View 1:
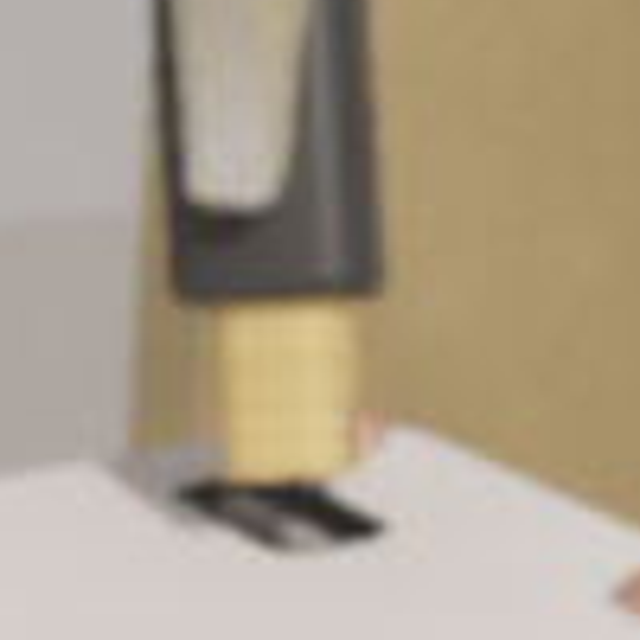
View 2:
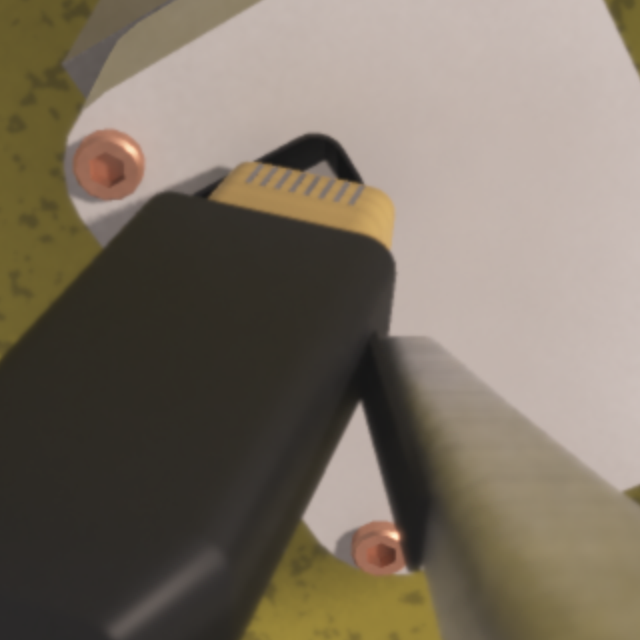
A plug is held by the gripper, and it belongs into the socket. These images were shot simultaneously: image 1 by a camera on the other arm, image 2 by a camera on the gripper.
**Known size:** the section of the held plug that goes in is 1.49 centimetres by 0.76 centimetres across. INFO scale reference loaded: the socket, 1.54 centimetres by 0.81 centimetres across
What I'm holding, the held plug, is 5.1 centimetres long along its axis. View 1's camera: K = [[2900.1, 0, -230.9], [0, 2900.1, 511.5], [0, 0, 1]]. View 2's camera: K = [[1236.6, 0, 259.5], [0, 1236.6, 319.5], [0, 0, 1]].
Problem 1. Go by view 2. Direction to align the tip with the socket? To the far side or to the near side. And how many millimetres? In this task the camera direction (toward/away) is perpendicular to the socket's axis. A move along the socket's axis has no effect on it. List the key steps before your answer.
View 2: tip at (310, 211), socket at (272, 205)
View 1: tip at (293, 475), socket at (278, 510)
Let g be the gap along the axis, d the offset away from view 2's camera, and s the offset to the right in view 2
s ≈ 3.4 mm
In view 2 it looks 0.2 mm out along the axis: 0.43 g + 0.9 d - 0.03 s = 0.2
In view 1 it looks 2.2 mm out along the axis: 0.95 g + 0.03 d - 0.32 s = 2.2
Solving: g = 3.5 mm, d = -1.3 mm
=> 1.3 mm to the far side
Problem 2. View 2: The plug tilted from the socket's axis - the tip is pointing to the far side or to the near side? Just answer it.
near side
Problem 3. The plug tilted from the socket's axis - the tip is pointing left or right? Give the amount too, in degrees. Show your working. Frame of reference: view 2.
Tip at (310, 211)
30 mm back along its center line: (169, 414)
If it were straight, that would be at (300, 411)
The difference has a component of 131.6 px left
At about 15.08 px/mm, that's 131.6 / 15.08 = 8.7 mm
Its rear end leans asin(8.7 / 30) = 17° that way, so its tip points right
=> 17 degrees right
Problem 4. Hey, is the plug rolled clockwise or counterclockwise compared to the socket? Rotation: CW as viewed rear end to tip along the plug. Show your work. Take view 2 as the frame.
Across its tip, its midline runs from (230, 194) to (393, 230)
Matched to the socket, that would run from (242, 238) to (384, 183)
So it's rolled about 34° clockwise
=> clockwise
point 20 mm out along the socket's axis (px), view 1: (271, 205)
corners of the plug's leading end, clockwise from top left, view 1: (218, 482), (245, 476), (363, 469), (345, 475)
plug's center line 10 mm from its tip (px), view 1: (283, 316)
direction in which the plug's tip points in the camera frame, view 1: [0.07, 1.00, 0.02]
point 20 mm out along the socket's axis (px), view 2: (260, 319)
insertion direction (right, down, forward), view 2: [0.06, -0.51, 0.86]
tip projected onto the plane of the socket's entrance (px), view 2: (311, 194)
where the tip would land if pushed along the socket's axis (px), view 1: (294, 528)
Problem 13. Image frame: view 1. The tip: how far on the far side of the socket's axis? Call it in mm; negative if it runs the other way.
-3.5
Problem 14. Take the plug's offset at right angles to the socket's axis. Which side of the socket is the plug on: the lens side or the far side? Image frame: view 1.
the lens side
